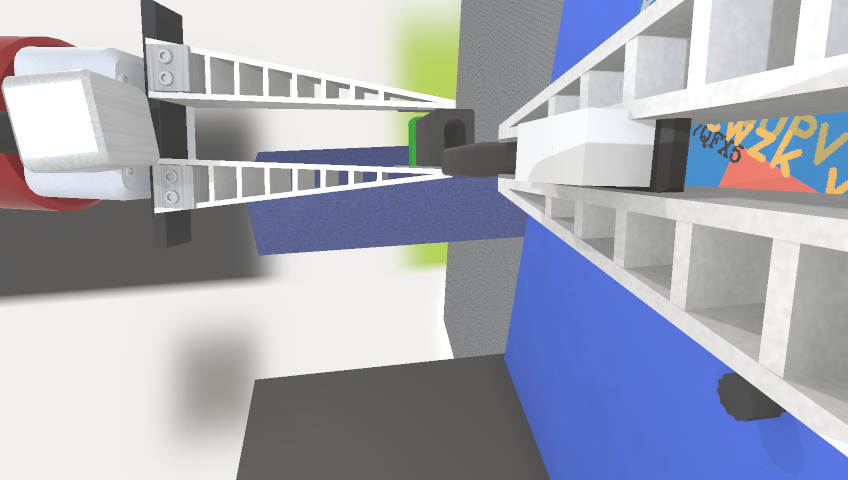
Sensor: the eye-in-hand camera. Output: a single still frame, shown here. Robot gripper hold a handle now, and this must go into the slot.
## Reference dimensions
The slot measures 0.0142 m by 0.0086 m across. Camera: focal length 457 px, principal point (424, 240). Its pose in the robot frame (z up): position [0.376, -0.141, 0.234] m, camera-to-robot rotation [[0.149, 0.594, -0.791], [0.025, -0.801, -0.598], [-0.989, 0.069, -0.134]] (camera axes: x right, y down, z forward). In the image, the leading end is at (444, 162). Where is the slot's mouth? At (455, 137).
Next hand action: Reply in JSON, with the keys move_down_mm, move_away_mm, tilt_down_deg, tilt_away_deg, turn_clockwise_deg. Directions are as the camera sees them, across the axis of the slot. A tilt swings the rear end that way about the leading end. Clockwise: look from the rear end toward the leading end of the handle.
{"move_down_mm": -8.2, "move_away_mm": 6.3, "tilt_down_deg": 0, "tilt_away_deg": 2, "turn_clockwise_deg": -3}
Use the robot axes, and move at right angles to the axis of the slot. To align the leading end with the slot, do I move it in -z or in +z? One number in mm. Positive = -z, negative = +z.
+5
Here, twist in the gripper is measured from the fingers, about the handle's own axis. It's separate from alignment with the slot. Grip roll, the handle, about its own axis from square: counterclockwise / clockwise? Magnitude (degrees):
3° clockwise
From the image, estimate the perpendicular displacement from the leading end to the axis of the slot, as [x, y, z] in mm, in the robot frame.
[-4.6, 7.7, -5.1]
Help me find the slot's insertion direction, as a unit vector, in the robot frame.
[-0.88, -0.47, 0.08]
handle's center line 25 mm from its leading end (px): (462, 161)
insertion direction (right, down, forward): [-0.22, -0.14, 0.97]
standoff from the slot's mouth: 3 mm
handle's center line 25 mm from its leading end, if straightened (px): (465, 160)
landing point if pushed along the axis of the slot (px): (443, 162)
